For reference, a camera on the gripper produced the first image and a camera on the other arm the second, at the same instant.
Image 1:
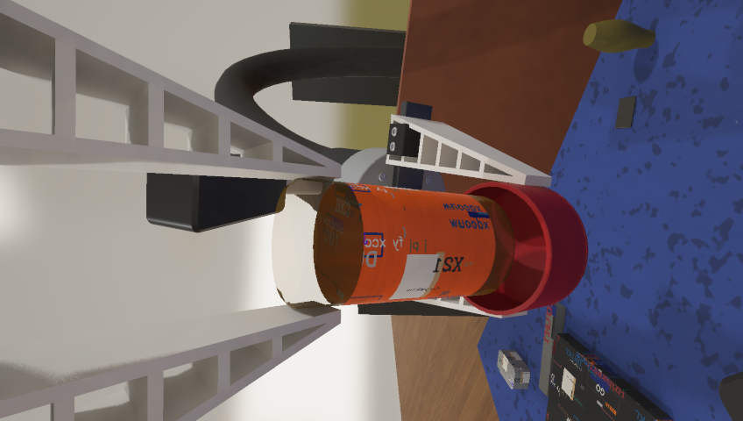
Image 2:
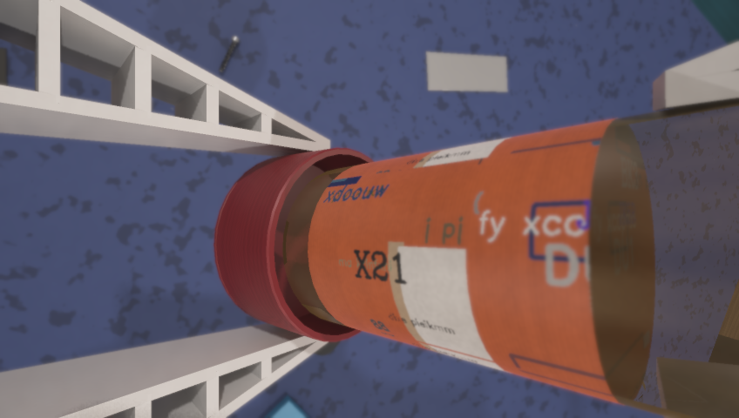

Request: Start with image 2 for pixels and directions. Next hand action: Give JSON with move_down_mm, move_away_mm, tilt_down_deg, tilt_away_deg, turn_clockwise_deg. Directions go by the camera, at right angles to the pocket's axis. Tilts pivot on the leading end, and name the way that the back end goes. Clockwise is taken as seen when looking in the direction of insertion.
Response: {"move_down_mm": -0.2, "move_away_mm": 3.7, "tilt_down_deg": 2, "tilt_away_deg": 5, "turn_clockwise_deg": 0}
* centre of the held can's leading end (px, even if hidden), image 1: [478, 245]
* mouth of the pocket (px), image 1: [488, 248]
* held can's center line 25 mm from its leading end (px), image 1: [426, 244]
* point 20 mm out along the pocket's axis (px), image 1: [450, 251]
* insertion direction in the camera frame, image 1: [0.83, 0.00, 0.55]
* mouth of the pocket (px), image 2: [349, 243]
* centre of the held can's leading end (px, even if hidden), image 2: [343, 244]
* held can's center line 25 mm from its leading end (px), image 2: [423, 247]
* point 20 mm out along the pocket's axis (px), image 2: [412, 248]
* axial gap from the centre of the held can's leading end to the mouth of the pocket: 1.7 mm
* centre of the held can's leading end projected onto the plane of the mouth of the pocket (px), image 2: [339, 243]
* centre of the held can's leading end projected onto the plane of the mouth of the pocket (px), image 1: [481, 244]
